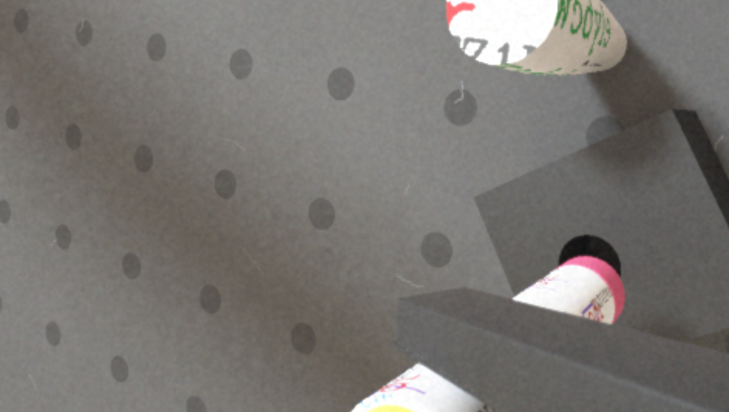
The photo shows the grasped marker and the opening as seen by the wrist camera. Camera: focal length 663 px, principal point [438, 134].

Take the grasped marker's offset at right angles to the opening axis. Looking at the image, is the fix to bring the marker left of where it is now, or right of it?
The fix is to bring it left.
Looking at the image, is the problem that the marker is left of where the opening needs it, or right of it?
It's right of it.
